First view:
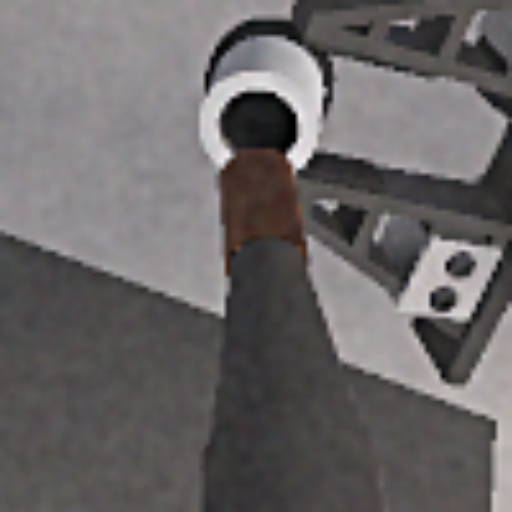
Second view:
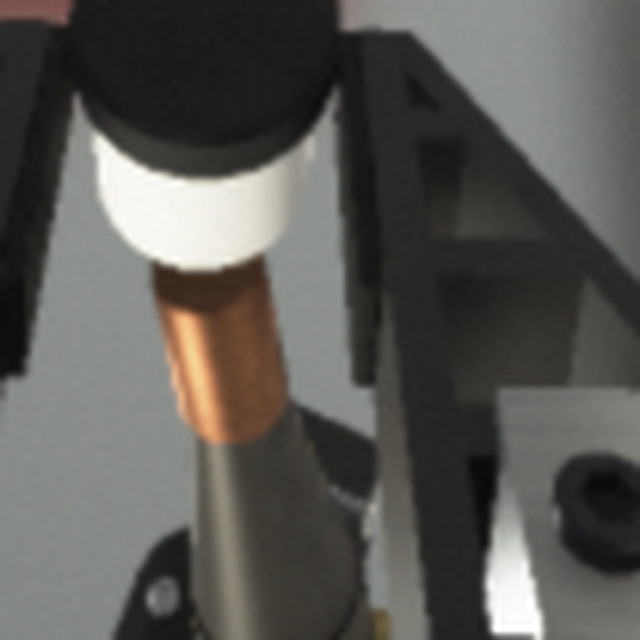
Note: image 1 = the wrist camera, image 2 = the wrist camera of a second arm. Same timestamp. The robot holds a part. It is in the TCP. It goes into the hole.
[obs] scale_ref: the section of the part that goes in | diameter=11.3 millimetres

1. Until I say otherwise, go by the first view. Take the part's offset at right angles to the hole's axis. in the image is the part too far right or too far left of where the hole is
too far right
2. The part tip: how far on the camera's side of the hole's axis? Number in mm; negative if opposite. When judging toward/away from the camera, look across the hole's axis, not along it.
-0.7
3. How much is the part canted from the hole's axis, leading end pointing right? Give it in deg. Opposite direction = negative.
-12
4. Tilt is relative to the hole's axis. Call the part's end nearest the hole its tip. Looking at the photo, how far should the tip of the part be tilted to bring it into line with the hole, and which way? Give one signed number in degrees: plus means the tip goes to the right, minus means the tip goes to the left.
12°
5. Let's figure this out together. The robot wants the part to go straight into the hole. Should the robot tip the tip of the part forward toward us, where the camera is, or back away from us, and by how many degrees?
Back away from us, 12 degrees.
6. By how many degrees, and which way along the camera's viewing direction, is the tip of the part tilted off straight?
12° toward the camera
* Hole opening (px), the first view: [259, 127]
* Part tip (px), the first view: [257, 176]
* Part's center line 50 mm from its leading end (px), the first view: [288, 448]
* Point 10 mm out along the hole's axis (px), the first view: [252, 152]
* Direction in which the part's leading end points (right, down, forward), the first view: [-0.17, -0.64, 0.75]
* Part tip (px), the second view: [206, 262]
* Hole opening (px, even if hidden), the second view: [203, 162]
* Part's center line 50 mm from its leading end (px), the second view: [273, 565]
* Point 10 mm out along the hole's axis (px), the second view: [202, 215]
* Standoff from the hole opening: 16.3 mm
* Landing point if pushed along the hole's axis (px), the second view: [208, 178]
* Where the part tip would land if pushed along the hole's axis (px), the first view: [267, 133]
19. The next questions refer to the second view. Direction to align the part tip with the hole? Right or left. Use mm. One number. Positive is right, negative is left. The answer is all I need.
-0.4
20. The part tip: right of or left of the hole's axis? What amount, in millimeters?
Right, 0.4 mm
